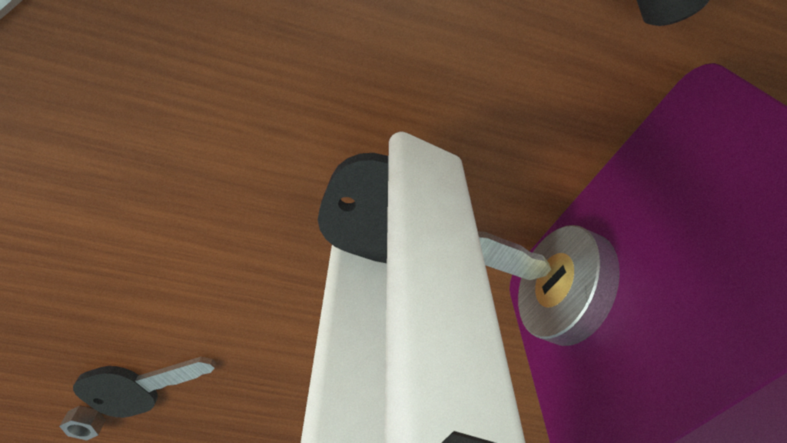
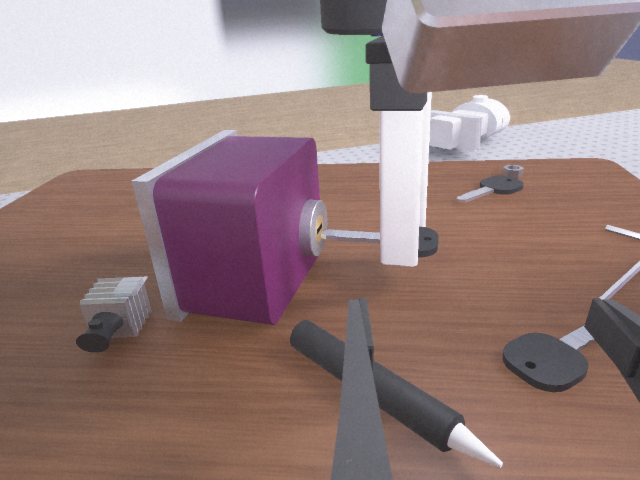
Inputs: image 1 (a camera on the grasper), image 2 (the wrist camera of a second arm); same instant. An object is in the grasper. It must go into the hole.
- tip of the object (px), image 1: [547, 269]
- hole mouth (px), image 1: [553, 279]
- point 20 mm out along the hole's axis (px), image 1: [485, 252]
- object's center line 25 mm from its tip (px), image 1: [459, 238]
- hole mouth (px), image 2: [319, 228]
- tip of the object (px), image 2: [321, 234]
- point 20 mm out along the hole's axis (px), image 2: [357, 231]
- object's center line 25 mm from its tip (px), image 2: [369, 237]
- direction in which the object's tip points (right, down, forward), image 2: [-0.97, -0.07, 0.22]
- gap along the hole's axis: 1 mm
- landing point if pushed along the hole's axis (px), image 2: [319, 234]
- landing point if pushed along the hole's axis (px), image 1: [550, 270]

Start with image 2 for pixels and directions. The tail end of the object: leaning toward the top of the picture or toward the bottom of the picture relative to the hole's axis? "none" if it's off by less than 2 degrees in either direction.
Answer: none

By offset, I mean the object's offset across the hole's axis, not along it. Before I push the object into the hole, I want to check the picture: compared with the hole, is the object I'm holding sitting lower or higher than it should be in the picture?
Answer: lower

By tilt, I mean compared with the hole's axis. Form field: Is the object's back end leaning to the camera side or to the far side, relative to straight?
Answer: The back end leans 4.1° to the far side.

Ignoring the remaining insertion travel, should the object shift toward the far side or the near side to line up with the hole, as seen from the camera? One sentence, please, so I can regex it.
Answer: It should shift toward the near side.
